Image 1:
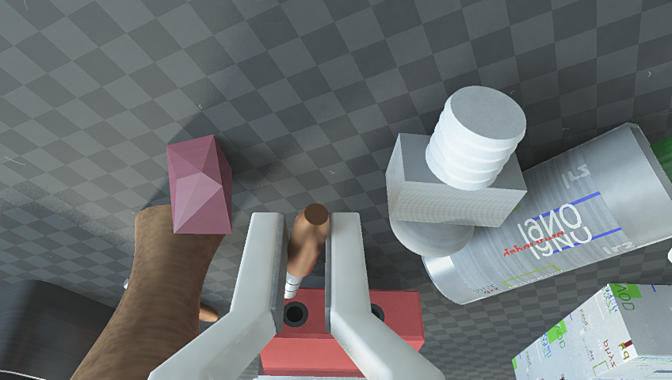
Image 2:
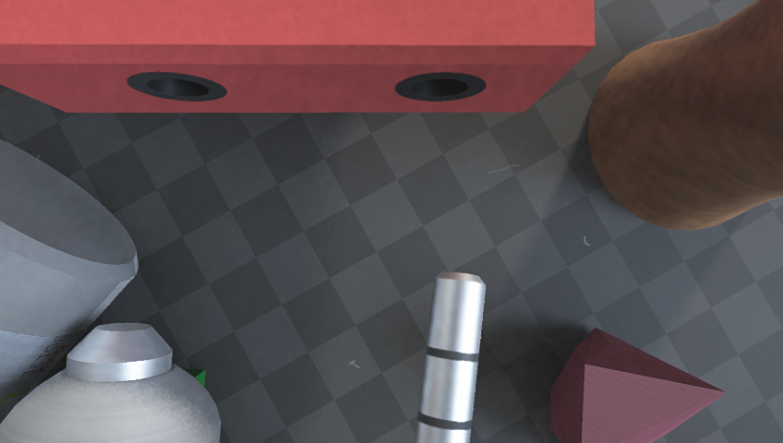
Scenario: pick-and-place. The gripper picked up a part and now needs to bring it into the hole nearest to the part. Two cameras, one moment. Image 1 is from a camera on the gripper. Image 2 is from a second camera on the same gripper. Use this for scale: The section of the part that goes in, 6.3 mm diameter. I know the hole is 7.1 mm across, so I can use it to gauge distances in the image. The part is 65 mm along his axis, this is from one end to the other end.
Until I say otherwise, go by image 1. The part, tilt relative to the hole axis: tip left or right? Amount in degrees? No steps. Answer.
7° left
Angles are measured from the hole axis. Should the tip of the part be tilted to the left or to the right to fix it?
The tip should be tilted to the right.
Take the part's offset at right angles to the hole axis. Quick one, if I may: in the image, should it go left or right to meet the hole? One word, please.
right
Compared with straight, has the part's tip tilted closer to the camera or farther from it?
Farther from the camera.
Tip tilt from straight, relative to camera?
7° away from the camera.
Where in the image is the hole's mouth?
x=294, y=314
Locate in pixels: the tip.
x=288, y=291
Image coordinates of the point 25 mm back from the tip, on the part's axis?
x=296, y=268
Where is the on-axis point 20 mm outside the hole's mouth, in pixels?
x=294, y=294
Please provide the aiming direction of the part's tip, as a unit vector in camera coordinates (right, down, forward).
[-0.20, 0.50, 0.84]
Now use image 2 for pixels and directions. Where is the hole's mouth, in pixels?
x=440, y=87
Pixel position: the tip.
x=460, y=274
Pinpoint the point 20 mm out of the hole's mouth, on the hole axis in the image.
x=441, y=247
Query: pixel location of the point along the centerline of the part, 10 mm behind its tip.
x=451, y=357
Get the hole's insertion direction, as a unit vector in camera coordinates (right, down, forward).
[-0.01, -1.00, 0.05]
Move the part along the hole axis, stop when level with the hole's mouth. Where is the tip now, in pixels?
x=458, y=87
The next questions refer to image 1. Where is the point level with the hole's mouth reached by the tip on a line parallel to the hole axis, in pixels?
x=289, y=314
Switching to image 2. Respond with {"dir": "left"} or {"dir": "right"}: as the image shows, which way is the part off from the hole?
{"dir": "right"}
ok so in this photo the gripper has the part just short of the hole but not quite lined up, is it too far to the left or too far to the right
too far to the right
